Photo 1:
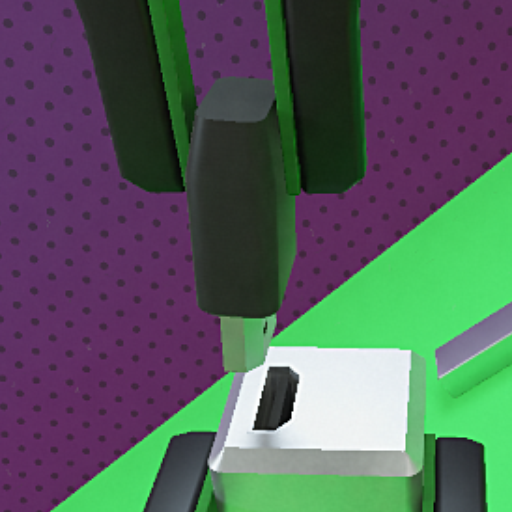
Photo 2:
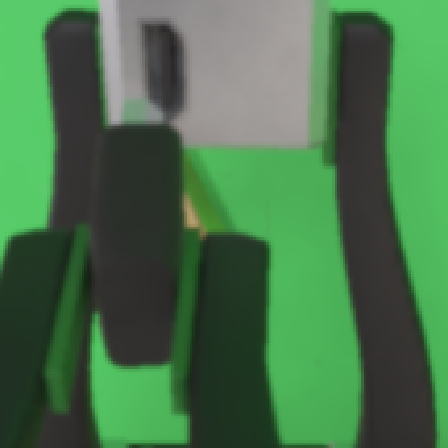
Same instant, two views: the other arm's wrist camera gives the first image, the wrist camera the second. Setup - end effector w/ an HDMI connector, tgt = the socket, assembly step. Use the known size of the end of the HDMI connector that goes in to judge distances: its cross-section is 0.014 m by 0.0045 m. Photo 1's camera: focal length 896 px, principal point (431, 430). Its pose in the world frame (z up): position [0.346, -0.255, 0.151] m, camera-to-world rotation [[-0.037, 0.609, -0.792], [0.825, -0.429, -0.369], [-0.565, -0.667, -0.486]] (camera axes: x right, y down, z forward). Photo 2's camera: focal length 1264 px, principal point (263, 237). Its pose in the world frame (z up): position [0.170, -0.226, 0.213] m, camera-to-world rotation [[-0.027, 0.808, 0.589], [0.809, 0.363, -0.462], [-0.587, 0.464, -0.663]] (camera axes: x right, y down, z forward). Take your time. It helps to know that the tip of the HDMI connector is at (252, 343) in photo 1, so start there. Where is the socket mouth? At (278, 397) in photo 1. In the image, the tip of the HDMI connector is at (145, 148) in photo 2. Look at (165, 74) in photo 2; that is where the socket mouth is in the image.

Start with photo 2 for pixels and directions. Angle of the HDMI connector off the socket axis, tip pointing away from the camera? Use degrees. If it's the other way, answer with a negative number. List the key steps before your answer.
Tip at (145, 148)
30 mm back along its center line: (138, 309)
If it were straight, that would be at (120, 319)
The difference has a component of 11.9 px toward the camera
At about 7.33 px/mm, that's 11.9 / 7.33 = 1.6 mm
Its back end leans asin(1.6 / 30) = 3° that way, so its tip points away from the camera
Answer: 3
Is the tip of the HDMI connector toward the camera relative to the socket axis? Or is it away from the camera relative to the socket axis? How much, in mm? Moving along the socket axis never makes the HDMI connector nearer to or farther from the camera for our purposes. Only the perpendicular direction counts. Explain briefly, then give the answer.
Photo 2: tip at (145, 148), socket at (165, 74)
Photo 1: tip at (252, 343), socket at (278, 397)
Let g be the gap along the axis, d the offset away from photo 2's camera, and s the offset to the right in photo 2
s ≈ -1.1 mm
In photo 2 it looks 9.0 mm out along the axis: 0.53 g + 0.85 d + 0.01 s = 9.0
In photo 1 it looks 7.3 mm out along the axis: 0.79 g - 0.57 d - 0.23 s = 7.3
Solving: g = 11.4 mm, d = 3.5 mm
Answer: Away, 3.5 mm
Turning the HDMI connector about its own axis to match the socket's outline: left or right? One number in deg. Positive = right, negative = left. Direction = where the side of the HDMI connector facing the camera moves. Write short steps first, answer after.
Across its tip, its midline runs from (126, 148) to (164, 147)
Matched to the socket, that would run from (126, 148) to (164, 147)
So it's rolled about 0°
Answer: 0
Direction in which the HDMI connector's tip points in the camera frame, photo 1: [-0.08, 0.78, 0.61]
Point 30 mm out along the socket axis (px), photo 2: (145, 224)
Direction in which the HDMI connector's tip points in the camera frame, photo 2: [-0.05, -0.59, 0.80]
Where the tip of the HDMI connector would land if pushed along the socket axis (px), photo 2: (153, 96)
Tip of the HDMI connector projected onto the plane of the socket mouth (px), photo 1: (262, 411)
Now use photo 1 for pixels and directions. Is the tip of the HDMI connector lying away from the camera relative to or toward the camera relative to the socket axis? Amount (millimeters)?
Toward, 2.7 mm
